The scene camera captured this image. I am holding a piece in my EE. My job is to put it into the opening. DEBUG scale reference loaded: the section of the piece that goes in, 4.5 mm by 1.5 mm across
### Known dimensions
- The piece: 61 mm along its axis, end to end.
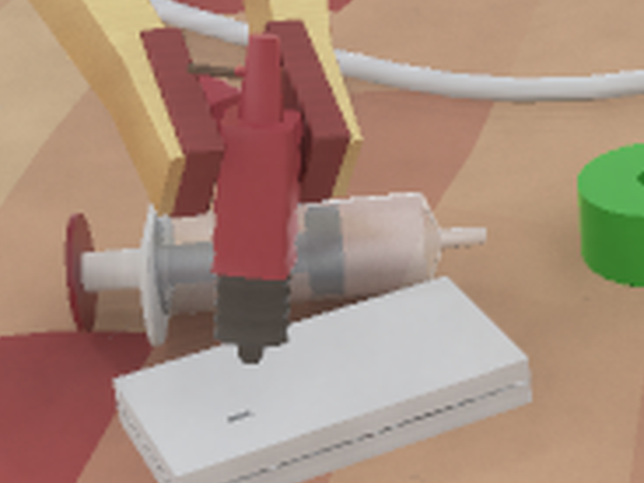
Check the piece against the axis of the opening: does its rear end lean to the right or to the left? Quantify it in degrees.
Right, 9.4°
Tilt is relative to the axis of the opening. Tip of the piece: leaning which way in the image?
Left
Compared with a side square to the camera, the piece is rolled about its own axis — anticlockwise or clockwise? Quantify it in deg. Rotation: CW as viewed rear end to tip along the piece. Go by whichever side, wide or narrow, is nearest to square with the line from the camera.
Unclear from this view: somewhere between 27.0° clockwise and 34.0° anticlockwise. A closer look or another angle would help.
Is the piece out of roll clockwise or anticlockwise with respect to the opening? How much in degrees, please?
Can't tell exactly from this view: somewhere between 74.0° clockwise and 13.0° clockwise. I'd look again from closer, or from another side.
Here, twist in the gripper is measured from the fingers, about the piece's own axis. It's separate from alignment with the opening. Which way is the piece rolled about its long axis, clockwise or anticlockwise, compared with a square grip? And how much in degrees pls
Hard to tell from this view: probably between 65.0° clockwise and 4.0° clockwise. A closer look or another angle would help.
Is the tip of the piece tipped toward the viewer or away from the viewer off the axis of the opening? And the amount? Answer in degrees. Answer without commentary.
Toward, 4.3°
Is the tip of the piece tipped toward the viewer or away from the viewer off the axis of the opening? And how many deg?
Toward, 4.3°
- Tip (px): (250, 362)
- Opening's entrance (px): (240, 416)
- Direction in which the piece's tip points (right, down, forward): [-0.11, 0.94, 0.31]
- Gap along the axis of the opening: 1.1 cm
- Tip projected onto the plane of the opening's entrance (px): (257, 416)
